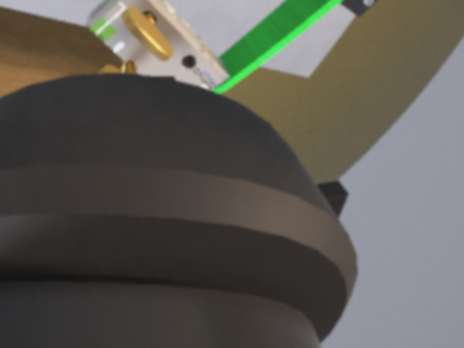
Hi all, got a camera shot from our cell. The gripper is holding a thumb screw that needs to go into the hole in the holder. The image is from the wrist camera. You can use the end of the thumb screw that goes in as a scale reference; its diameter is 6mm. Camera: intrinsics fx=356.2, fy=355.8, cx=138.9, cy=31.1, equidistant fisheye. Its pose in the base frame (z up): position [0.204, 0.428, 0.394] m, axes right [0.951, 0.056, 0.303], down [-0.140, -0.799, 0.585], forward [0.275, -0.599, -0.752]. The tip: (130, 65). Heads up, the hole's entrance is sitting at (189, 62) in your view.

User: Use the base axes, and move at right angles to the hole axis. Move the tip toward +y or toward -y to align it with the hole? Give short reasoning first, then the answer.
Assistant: Move to the right ≈ 25.9 mm, along [0.95, 0.19, 0.26]
Move away from the viewer ≈ 3.8 mm, along [0.12, -0.96, 0.27]
y: 25.9 × 0.19 + 3.8 × -0.96 = 1.3 mm
Answer: +y

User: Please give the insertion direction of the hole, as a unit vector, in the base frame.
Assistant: [0.30, -0.22, -0.93]

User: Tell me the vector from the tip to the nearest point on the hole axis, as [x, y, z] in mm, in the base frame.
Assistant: [25.0, 1.2, 7.7]

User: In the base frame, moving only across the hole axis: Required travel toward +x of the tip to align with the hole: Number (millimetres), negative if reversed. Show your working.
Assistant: Move to the right ≈ 25.9 mm, along [0.95, 0.19, 0.26]
Move away from the viewer ≈ 3.8 mm, along [0.12, -0.96, 0.27]
x: 25.9 × 0.95 + 3.8 × 0.12 = 25.1 mm
Answer: 25.1

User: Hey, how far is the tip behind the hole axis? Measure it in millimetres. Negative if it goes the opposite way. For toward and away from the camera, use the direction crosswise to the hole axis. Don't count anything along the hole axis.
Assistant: -3.8

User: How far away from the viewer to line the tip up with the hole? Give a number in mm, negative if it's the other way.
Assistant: 3.8

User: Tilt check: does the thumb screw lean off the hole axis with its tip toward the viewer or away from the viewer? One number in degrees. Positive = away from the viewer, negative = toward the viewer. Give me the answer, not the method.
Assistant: 8

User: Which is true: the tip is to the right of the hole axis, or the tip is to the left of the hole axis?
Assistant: left

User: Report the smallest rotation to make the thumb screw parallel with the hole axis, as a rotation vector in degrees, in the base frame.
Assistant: [7, 2, 2]

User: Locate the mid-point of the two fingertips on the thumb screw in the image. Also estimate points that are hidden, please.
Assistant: (125, 95)

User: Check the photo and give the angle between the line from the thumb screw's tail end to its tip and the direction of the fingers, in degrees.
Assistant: 3

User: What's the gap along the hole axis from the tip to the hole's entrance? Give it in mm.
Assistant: 3.0 mm

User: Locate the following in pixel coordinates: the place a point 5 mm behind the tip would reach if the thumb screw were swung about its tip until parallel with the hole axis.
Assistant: (130, 71)

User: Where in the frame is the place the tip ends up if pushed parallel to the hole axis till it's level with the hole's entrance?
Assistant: (130, 62)
